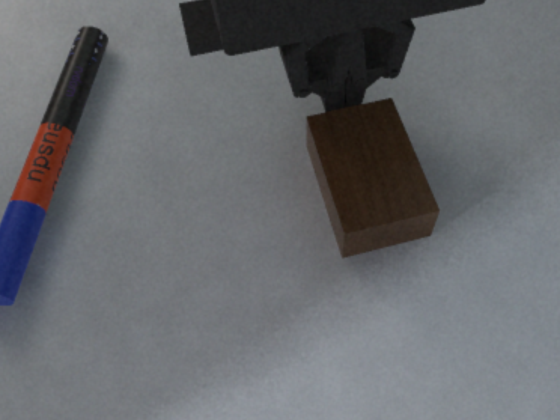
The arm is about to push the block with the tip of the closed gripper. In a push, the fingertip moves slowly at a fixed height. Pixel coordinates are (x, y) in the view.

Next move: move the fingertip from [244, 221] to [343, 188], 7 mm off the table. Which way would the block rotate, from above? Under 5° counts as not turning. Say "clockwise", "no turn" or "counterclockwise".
no turn
